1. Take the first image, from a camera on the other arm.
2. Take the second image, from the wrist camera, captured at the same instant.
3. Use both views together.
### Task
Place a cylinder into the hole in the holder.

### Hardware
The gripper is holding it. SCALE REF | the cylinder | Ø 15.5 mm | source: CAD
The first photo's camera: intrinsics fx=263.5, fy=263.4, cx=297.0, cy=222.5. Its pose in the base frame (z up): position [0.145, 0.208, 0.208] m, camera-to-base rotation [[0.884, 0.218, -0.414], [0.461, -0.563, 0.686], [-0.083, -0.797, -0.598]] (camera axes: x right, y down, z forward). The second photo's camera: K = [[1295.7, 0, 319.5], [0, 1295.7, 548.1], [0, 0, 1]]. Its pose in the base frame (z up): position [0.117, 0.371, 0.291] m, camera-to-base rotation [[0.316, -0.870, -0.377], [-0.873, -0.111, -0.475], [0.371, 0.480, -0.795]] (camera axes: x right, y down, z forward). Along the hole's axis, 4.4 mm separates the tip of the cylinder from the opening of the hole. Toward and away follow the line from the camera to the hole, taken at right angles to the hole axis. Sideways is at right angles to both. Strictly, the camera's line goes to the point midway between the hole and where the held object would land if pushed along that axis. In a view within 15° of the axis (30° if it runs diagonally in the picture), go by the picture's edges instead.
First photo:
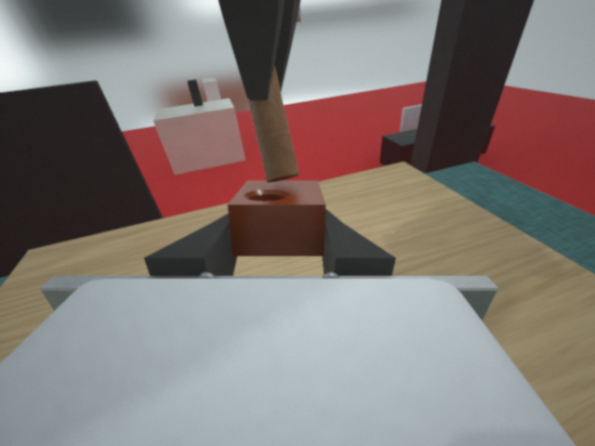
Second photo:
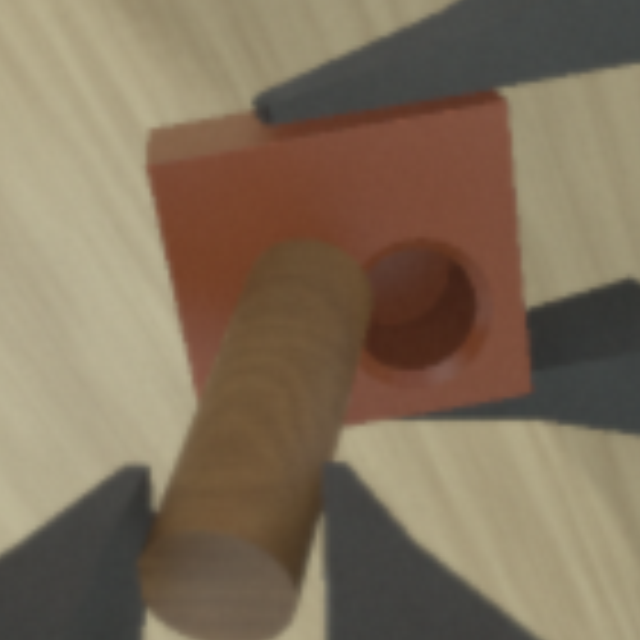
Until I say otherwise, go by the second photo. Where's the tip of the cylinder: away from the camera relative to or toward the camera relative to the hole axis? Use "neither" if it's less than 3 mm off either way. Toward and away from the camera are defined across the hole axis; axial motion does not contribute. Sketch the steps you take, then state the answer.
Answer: The second photo: leading end at [309, 295], hole at [416, 315]
The first photo: leading end at [283, 178], hole at [266, 194]
Let g be the gap along the axis, d the offset away from the second photo's camera, and s the offset to the right in the second photo
s ≈ -11.3 mm
In the second photo it looks -8.1 mm out along the axis: 0.36 g + 0.93 d + 0.09 s = -8.1
In the first photo it looks 7.4 mm out along the axis: 0.97 g - 0.03 d - 0.26 s = 7.4
Solving: g = 4.3 mm, d = -9.3 mm
=> Toward
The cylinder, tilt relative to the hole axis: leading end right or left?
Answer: Right
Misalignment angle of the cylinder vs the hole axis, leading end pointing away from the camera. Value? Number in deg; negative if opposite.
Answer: -9
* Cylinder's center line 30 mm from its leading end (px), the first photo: [268, 114]
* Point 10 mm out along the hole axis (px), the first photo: [265, 171]
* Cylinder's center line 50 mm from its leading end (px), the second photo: [216, 590]
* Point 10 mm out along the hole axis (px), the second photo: [430, 342]
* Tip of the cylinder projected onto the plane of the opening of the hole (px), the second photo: [305, 285]
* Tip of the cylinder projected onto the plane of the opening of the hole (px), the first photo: [283, 187]
